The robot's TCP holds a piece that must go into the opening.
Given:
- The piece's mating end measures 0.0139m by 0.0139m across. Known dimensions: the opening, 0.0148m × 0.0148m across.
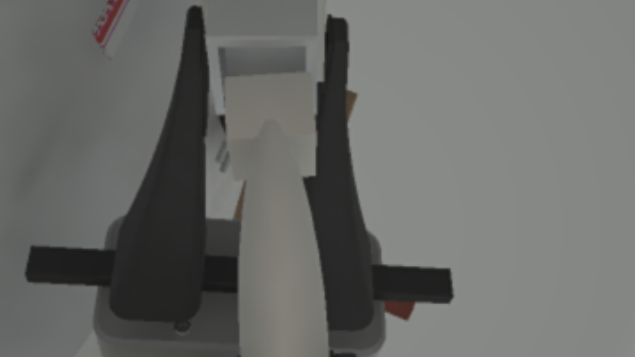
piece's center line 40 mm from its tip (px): x=283, y=326
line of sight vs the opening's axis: 44°
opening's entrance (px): x=263, y=79
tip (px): x=269, y=97
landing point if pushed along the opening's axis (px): x=270, y=72
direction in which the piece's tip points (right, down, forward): [-0.07, -0.91, 0.40]
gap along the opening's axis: 5.9 mm

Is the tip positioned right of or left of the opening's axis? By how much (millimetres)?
right, 1.1 mm

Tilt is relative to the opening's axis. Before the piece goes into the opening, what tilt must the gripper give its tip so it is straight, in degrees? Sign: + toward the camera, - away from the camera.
-11°

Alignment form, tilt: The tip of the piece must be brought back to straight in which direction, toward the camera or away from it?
The tip must be brought back 11° away from the camera.

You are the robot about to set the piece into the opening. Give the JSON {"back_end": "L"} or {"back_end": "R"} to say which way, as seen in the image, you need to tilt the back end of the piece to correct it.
{"back_end": "L"}

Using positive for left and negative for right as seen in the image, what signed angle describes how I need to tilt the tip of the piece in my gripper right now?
-5°
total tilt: 12°
